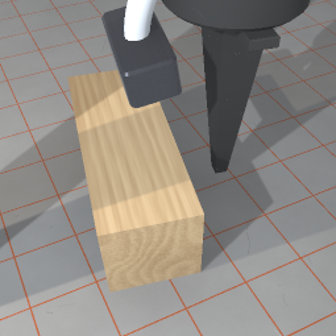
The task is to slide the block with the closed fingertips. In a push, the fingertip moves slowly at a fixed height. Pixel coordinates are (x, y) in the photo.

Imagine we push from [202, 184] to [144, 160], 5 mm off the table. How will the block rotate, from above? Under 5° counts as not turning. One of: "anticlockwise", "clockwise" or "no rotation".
anticlockwise
